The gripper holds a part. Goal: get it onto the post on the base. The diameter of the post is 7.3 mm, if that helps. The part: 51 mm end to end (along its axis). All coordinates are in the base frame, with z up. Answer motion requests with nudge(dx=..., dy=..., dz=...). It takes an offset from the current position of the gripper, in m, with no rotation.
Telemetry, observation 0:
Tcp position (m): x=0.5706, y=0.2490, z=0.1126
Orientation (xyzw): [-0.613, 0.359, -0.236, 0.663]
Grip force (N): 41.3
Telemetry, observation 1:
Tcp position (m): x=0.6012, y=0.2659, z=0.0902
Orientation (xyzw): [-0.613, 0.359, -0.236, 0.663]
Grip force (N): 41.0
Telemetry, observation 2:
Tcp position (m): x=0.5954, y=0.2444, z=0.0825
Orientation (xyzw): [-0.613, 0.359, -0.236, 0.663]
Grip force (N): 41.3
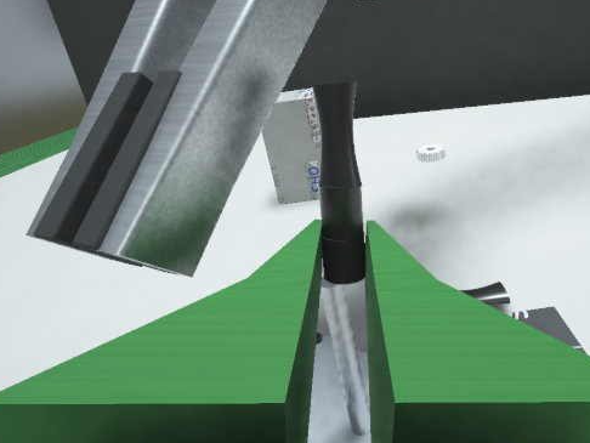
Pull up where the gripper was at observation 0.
x=0.5706, y=0.2490, z=0.1126
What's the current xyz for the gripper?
x=0.5954, y=0.2444, z=0.0825
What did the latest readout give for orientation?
[-0.613, 0.359, -0.236, 0.663]
